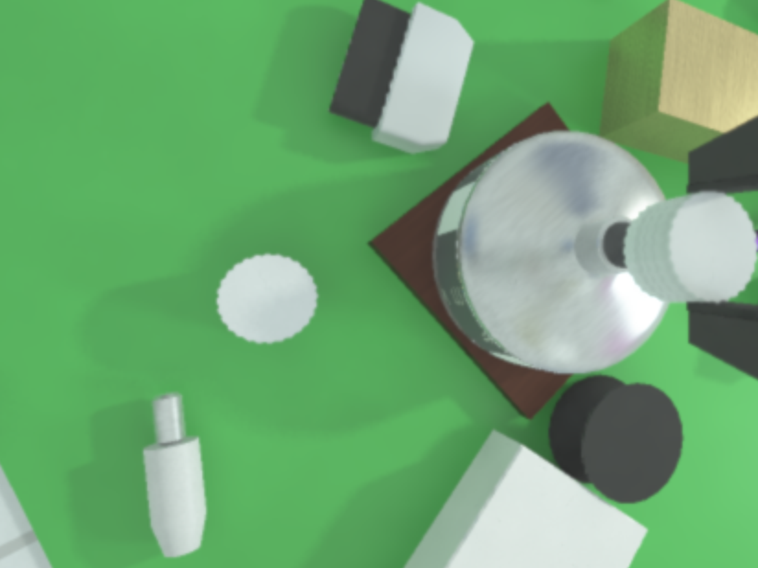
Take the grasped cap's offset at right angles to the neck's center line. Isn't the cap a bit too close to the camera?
Yes
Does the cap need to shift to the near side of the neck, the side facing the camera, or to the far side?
far
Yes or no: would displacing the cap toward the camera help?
No
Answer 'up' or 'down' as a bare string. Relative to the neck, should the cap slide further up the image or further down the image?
up
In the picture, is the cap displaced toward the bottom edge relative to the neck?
Yes
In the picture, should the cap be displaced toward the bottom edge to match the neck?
No
